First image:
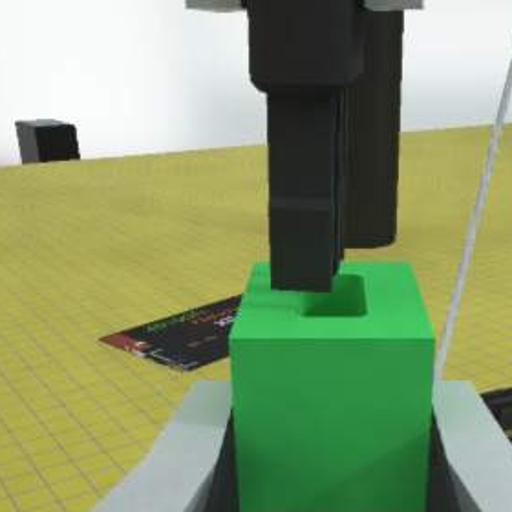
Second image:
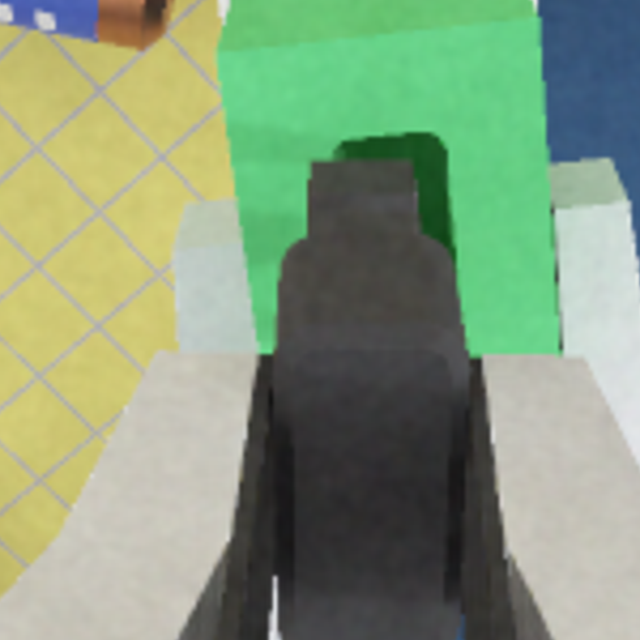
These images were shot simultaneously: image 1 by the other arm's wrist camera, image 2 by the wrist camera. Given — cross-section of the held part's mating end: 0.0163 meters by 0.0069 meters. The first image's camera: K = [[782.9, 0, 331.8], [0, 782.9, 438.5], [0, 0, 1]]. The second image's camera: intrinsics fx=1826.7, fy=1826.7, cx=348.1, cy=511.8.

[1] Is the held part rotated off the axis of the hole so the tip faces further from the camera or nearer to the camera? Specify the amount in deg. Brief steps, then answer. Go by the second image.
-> If it were straight, the held part would be seen about 20° from end-on
It's seen about 21° from end-on
Its rear end leans 21 - 20 = 1° further from the camera, so its tip points nearer to the camera
Answer: Nearer, 1 deg
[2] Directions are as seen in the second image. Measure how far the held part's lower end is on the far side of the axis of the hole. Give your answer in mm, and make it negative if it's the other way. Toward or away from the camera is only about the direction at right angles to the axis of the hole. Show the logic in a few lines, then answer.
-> The second image: tip at (359, 263), hole at (399, 256)
The first image: tip at (309, 272), hole at (332, 294)
Let g be the gap along the axis, d the offset away from the second image's camera, and s the offset to the right in the second image
s ≈ -2.7 mm
In the second image it looks 0.3 mm out along the axis: 0.34 g + 0.94 d + 0.03 s = 0.3
In the first image it looks 2.6 mm out along the axis: 0.96 g - 0.29 d - 0.02 s = 2.6
Solving: g = 2.5 mm, d = -0.5 mm
Answer: -0.5
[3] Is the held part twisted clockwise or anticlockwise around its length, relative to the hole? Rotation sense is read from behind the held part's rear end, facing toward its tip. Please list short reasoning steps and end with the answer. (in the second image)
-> Across its tip, its midline runs from (309, 263) to (410, 263)
Matched to the hole, that would run from (309, 268) to (409, 257)
So it's rolled about 7° clockwise
Answer: Clockwise
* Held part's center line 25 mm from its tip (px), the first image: (310, 38)
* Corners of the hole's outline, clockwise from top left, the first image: (301, 274), (362, 274), (368, 317), (296, 317)
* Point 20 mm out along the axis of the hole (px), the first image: (332, 115)
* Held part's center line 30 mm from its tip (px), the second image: (368, 467)
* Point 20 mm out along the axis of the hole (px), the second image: (404, 371)
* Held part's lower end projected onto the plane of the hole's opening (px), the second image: (359, 250)
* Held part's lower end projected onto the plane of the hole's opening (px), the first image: (310, 292)
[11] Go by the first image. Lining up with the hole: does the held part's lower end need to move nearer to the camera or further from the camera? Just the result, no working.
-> Nearer
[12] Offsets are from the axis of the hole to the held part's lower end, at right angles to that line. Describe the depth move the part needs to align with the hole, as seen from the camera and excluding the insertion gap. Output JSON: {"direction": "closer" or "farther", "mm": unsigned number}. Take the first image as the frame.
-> {"direction": "closer", "mm": 0.8}
